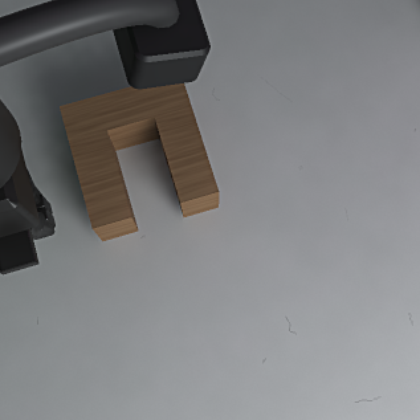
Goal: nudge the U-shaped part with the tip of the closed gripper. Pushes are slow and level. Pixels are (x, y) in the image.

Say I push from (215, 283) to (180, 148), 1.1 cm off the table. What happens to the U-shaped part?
It slides, and turns counterclockwise by about 30° (seen from above).
